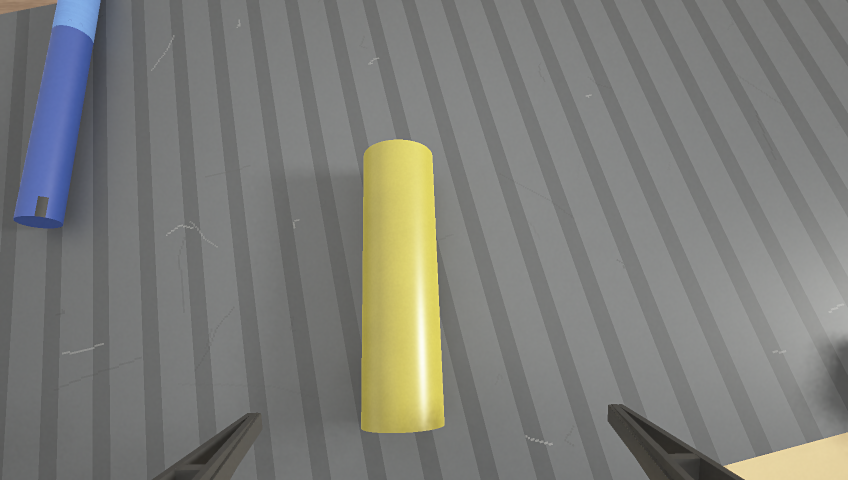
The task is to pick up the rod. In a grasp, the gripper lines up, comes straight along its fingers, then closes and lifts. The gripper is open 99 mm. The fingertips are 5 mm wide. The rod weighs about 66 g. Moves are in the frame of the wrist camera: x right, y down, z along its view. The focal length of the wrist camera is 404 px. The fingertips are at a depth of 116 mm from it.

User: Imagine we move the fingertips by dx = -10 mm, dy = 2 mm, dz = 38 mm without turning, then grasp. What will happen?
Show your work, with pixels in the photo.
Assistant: Open fingertips: (276, 382) and (536, 375)
Their height above the table: 9 mm
Way in: clear.
The fingers overlap it by 23 mm from their tips.
Width at the pads: 29 mm
Once gripped, the pads press on it head-on.
Weight: about 66 g
Center of mass: (400, 278)
The pads can hold that.
Answer: It's held firmly, and lifts cleanly.
